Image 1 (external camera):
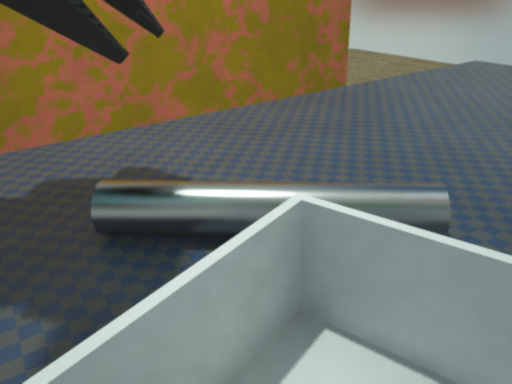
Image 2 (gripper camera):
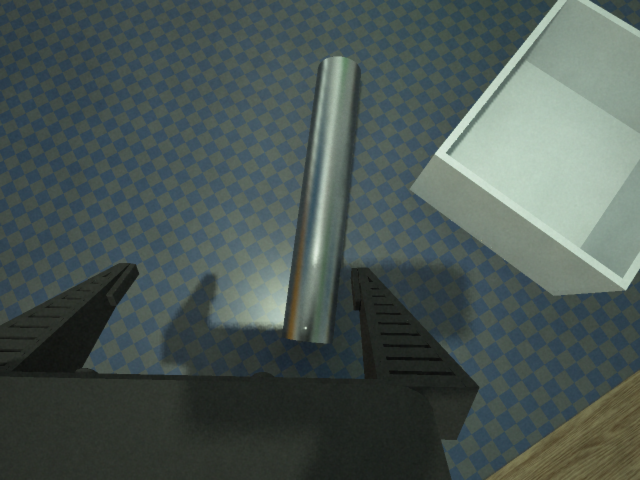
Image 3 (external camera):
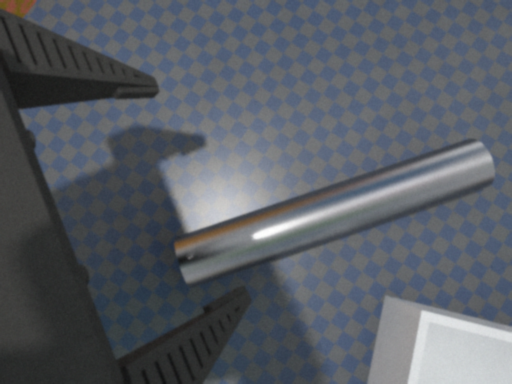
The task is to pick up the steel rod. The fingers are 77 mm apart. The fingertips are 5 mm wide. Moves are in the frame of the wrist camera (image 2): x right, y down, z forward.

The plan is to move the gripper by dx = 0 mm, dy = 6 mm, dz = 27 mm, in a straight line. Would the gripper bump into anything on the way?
No.
